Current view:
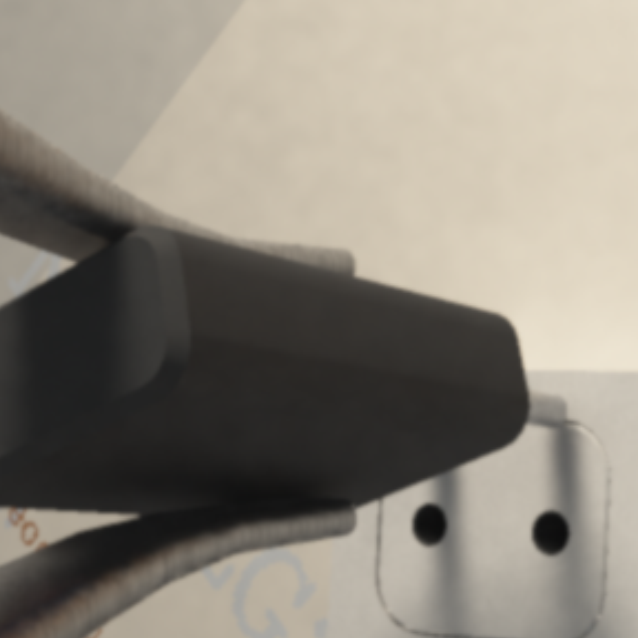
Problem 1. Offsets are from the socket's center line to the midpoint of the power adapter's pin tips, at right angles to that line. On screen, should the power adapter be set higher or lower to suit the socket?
lower
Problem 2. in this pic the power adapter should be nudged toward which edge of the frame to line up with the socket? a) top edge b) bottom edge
b
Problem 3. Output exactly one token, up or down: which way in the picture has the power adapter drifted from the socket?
up
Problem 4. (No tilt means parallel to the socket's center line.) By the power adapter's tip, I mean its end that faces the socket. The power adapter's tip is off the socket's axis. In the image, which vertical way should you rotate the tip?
Up
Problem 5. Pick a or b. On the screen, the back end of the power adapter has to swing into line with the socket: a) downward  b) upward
a
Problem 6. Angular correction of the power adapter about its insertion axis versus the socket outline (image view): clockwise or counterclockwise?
clockwise
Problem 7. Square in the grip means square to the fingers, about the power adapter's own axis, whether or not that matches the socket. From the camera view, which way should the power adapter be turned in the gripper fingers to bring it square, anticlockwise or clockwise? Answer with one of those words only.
clockwise
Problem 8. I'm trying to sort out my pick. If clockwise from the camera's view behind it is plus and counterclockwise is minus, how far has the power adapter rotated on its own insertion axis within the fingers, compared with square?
-20°
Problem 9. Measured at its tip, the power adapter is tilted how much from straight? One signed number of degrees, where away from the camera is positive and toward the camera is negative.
-4°
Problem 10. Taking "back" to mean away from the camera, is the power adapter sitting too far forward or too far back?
too far forward
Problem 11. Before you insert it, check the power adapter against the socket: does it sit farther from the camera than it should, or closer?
Closer
